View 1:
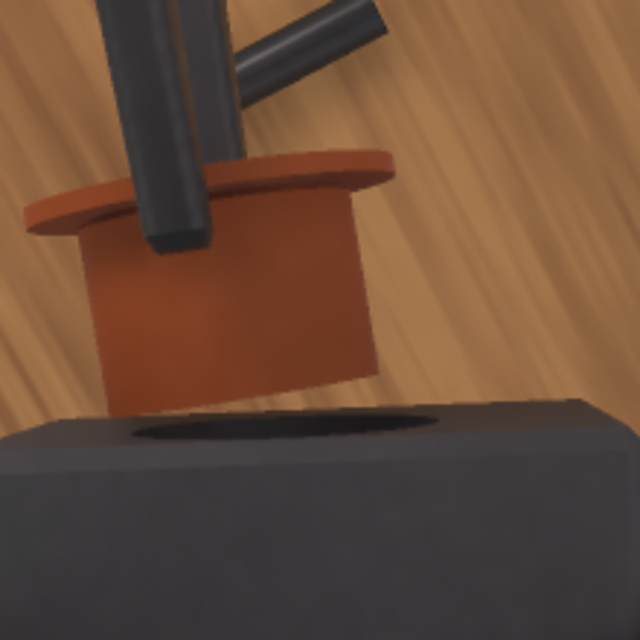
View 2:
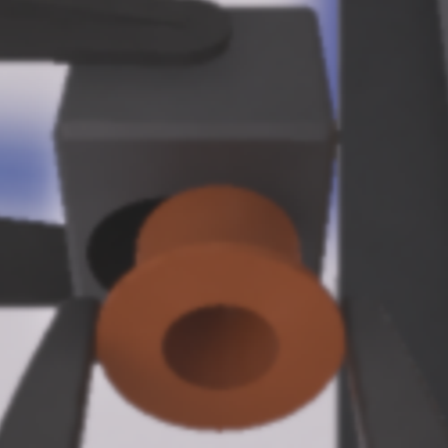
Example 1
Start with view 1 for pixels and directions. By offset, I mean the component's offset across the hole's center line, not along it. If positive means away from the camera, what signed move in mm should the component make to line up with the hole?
-9.1 mm
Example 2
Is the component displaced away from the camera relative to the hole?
Yes
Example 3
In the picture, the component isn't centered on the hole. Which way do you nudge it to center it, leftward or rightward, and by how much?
Rightward, 3.9 mm
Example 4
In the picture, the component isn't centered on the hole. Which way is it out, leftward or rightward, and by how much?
Leftward, 3.9 mm
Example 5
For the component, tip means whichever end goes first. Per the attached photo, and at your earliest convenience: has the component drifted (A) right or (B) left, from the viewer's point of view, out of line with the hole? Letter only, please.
B
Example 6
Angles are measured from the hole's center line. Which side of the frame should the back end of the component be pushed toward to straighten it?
Right
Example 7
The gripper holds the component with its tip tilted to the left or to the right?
The tip is tilted to the right.
